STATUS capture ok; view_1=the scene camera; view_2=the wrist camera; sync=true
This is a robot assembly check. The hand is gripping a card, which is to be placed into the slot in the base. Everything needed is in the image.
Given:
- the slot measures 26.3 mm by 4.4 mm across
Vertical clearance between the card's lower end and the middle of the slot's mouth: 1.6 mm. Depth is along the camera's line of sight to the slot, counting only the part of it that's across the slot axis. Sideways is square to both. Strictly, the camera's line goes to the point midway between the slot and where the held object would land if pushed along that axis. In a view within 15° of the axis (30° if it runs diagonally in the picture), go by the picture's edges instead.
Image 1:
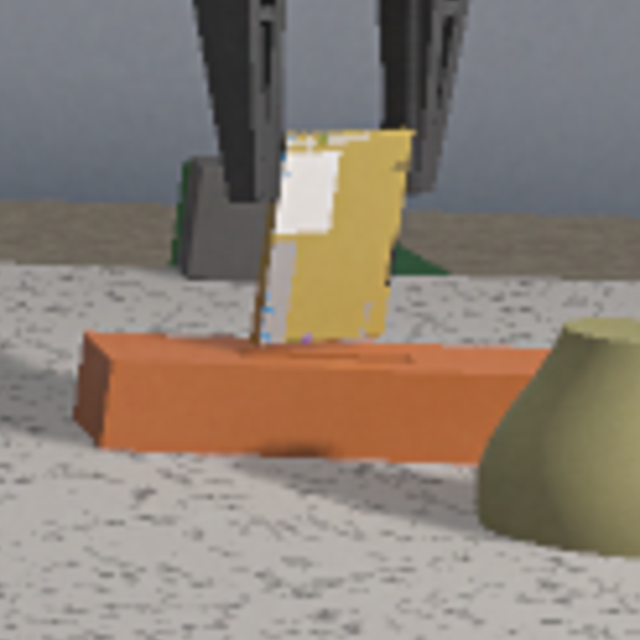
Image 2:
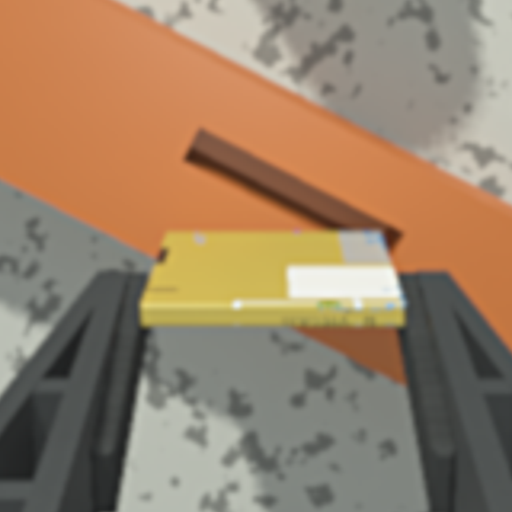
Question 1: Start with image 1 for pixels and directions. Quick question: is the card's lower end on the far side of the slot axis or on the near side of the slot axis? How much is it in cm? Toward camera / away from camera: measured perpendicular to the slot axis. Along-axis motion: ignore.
far side, 0.51 cm

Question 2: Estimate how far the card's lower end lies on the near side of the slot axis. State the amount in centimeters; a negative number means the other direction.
-0.51

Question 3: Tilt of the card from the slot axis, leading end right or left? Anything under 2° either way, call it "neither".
neither

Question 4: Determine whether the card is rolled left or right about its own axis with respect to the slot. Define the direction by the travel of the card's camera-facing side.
right

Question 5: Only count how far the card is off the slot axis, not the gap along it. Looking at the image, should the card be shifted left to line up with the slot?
No

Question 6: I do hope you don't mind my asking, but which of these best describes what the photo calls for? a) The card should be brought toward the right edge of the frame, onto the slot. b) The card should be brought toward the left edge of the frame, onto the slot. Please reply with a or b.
a
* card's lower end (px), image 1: [316, 339]
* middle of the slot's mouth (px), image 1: [324, 356]
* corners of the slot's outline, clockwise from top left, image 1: [233, 350], [408, 356], [416, 362], [239, 355]
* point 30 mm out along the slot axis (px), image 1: [353, 161]
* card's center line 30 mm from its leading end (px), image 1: [344, 145]
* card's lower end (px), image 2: [273, 240]
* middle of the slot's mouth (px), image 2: [293, 196]
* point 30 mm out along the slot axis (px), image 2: [298, 251]
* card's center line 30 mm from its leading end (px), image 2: [272, 310]
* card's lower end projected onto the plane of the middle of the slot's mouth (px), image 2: [273, 238]
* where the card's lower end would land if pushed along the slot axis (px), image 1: [315, 349]

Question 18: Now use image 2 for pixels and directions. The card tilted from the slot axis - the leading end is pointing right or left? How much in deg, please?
right, 0.1°
